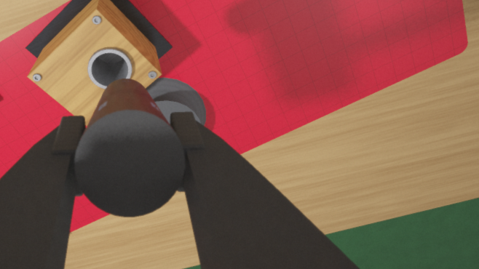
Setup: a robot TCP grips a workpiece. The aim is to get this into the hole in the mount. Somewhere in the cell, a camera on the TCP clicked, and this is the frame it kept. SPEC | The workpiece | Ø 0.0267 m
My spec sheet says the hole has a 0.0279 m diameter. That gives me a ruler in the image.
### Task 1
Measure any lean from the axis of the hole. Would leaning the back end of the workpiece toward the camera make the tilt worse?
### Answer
Yes
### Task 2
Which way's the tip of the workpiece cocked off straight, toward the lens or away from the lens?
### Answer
Away
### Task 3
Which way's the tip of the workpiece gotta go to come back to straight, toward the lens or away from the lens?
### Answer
Toward
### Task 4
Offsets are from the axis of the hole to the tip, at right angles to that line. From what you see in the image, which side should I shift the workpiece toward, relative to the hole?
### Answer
The left
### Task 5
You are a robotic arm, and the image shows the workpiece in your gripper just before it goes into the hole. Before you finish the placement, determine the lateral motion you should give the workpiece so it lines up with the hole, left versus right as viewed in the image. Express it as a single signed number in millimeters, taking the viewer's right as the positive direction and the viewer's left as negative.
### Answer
-10.5 mm
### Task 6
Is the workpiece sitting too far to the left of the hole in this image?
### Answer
No
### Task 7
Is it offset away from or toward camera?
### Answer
Toward
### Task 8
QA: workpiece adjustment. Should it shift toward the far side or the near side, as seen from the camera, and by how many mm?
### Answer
Far side, 15.1 mm
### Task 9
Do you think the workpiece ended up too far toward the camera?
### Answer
Yes
